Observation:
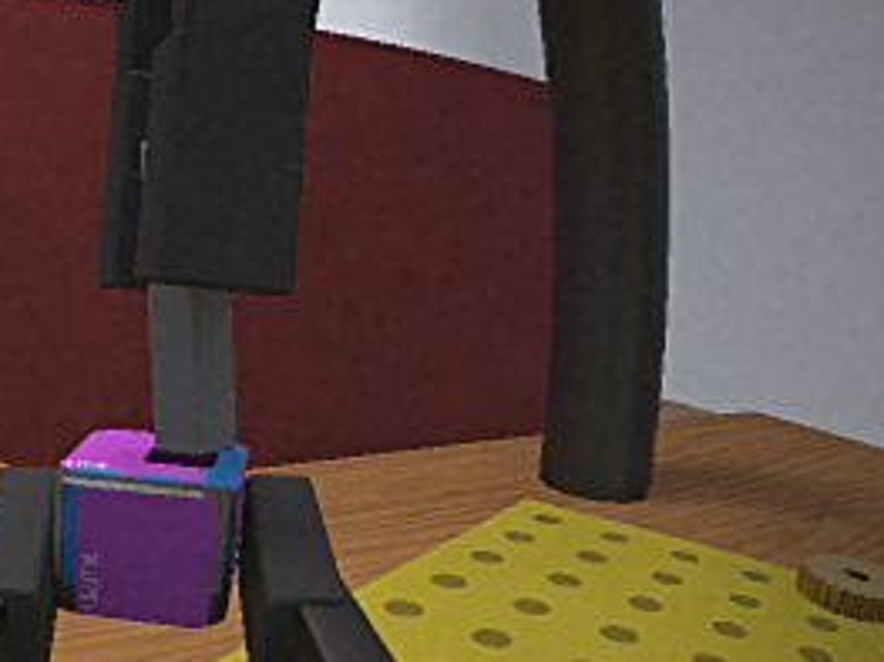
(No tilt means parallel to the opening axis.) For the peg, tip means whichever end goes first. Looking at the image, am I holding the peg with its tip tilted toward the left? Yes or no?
No

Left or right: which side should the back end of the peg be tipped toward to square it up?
Right

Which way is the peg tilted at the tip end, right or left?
Right

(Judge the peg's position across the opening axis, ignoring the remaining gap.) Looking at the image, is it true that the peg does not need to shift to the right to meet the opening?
Yes

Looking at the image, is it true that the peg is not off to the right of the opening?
No

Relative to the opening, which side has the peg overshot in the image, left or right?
Right

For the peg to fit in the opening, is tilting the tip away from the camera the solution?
Yes
